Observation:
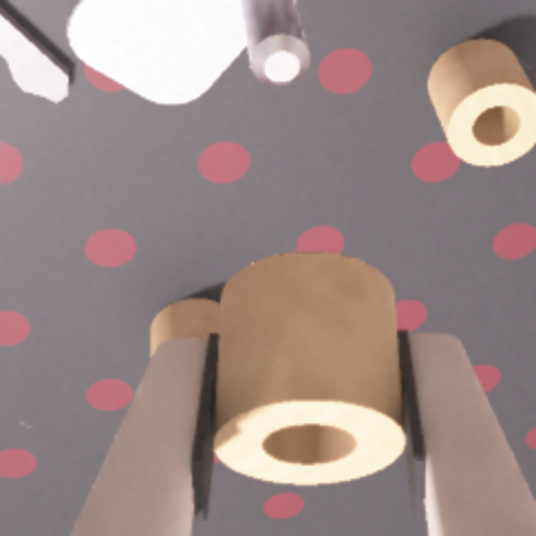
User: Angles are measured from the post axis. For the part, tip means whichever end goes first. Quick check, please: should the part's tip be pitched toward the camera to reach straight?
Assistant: No
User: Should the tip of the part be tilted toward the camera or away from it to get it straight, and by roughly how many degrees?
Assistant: Away from the camera, 13°
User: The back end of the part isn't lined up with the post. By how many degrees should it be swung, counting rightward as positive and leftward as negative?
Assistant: +9°
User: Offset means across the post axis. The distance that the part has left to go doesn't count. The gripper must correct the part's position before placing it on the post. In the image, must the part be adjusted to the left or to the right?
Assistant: To the right
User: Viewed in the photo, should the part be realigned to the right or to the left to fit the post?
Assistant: Right
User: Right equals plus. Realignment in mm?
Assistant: 3 mm
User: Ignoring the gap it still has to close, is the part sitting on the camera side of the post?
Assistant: No
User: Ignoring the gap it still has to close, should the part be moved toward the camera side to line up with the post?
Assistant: Yes
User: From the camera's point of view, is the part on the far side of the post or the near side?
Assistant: The far side
